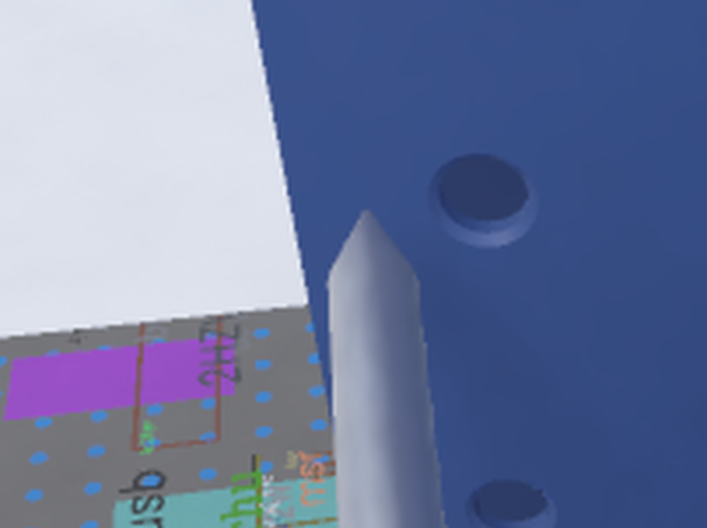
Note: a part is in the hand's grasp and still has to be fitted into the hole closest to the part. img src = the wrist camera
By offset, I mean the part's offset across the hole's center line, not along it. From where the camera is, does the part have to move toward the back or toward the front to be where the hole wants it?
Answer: back
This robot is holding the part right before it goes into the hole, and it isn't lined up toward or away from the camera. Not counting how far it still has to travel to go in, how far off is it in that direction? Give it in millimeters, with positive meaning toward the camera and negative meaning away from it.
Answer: +2.1 mm
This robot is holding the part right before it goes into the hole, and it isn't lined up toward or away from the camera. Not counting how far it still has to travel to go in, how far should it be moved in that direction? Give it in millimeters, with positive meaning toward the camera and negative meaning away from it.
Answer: -2.1 mm
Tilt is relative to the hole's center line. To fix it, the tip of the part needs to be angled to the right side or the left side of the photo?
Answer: It needs to be angled to the right side.
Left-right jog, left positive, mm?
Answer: -7.1 mm
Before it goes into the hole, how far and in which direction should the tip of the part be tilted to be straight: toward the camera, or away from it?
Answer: 5° toward the camera
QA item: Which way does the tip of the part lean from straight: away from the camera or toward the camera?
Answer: The tip leans 5° away from the camera.
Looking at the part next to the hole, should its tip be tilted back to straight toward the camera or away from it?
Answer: Its tip should be tilted back toward the camera.
